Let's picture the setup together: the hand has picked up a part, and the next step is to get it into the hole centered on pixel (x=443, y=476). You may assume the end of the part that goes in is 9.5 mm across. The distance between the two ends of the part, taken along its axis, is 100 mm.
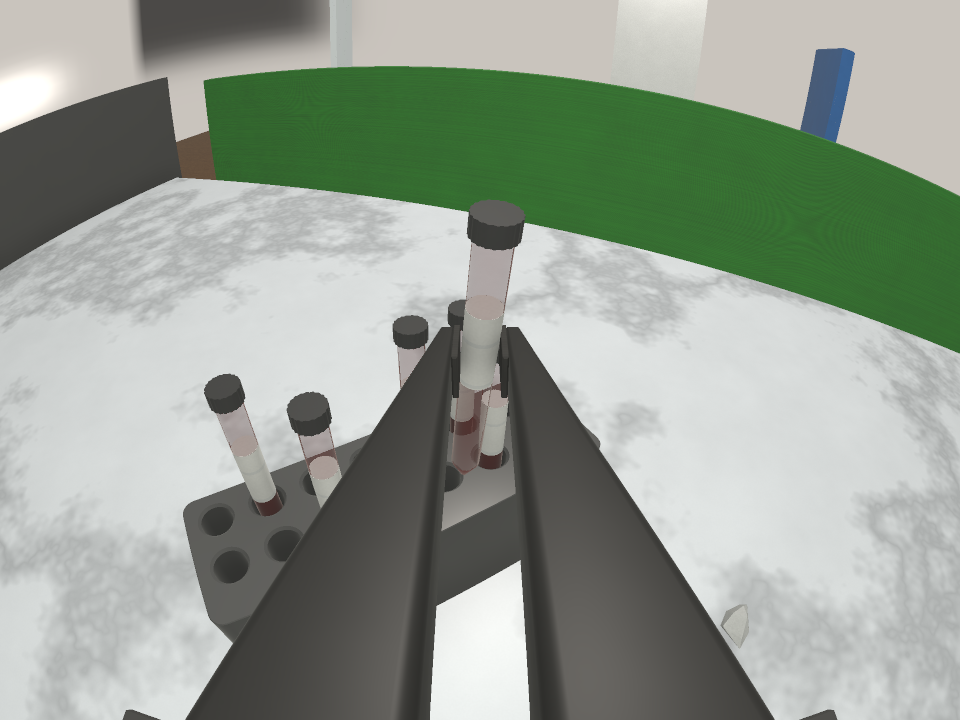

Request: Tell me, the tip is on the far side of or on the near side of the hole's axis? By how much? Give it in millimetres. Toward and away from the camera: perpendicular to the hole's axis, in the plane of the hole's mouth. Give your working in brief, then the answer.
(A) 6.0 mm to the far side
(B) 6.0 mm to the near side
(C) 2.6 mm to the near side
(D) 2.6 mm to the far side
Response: Tip at [463, 472], hole at [443, 476]
Gap along the axis ≈ 10.1 mm
Pushed straight in, it lands at [463, 489]
Its miss has a component of 12.7 px to the near side
Scale that way ≈ 2.1 px/mm
Offset = 12.7 / 2.1 = 6.0 mm
Final answer: B

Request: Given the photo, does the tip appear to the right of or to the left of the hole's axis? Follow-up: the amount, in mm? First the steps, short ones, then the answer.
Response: Tip at [463, 472], hole at [443, 476]
Gap along the axis ≈ 10.1 mm
Pushed straight in, it lands at [463, 489]
Its miss has a component of 20.1 px right
Scale that way ≈ 2.7 px/mm
Offset = 20.1 / 2.7 = 7.4 mm
Final answer: right, 7.4 mm

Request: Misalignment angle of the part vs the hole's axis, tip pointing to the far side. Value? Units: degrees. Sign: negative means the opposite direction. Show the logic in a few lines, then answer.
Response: If it were straight, the part would be seen about 39° from end-on
It's seen about 32° from end-on
Its upper end leans 39 - 32 = 7° to the near side, so its tip points to the far side
Final answer: 7

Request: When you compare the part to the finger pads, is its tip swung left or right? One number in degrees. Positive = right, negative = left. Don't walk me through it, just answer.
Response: -5

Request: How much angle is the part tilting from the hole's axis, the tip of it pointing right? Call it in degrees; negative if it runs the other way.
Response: -3

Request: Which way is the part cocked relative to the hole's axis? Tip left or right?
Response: left

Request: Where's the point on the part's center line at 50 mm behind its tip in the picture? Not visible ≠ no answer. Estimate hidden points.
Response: [476, 375]

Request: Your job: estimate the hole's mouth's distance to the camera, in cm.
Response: 18.6 cm

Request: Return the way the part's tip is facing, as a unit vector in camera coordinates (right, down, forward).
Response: [-0.09, 0.70, 0.71]

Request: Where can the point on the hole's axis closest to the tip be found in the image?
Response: [442, 458]
